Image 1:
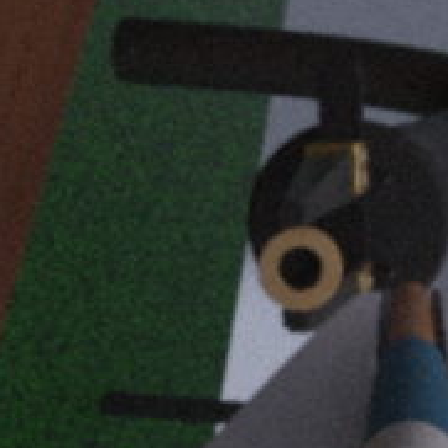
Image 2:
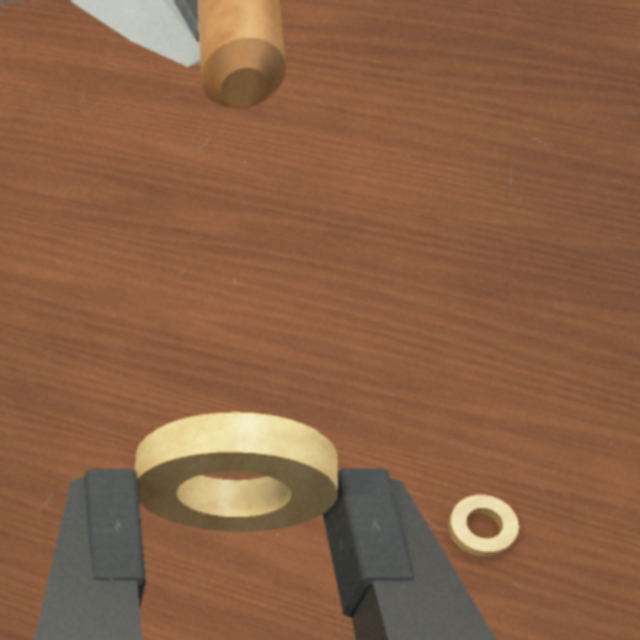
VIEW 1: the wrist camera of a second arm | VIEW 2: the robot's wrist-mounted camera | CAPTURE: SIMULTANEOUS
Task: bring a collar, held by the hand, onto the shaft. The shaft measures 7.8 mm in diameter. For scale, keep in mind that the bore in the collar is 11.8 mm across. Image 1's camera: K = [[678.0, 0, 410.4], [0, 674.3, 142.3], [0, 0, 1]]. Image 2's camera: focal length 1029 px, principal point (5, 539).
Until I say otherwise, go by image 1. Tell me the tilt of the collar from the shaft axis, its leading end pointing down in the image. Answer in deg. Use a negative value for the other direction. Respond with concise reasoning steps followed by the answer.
Leading end at (299, 269)
10 mm back along its center line: (301, 265)
If it were straight, that would be at (306, 263)
The difference has a component of 2.0 px down in the image
At about 3.71 px/mm, that's 2.0 / 3.71 = 0.5 mm
Its tail end leans asin(0.5 / 10) = 3° that way, so its leading end points up in the image
=> -3
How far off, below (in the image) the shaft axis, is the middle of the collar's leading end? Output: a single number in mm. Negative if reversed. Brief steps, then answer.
Leading end at (299, 269), shaft at (410, 298)
Gap along the axis ≈ 23.1 mm
Pushed straight on, it lands at (282, 285)
Its miss has a component of 12.2 px up in the image
Scale that way ≈ 4.53 px/mm
Offset = 12.2 / 4.53 = 2.7 mm
=> -2.7
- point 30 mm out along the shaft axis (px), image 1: (410, 275)
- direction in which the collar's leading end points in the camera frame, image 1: [0.12, -0.08, -0.99]
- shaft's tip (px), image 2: (243, 87)
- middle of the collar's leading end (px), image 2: (234, 457)
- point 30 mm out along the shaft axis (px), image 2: (261, 341)
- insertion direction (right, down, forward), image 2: [0.06, -0.88, 0.46]
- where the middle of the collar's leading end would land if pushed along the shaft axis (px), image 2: (226, 292)
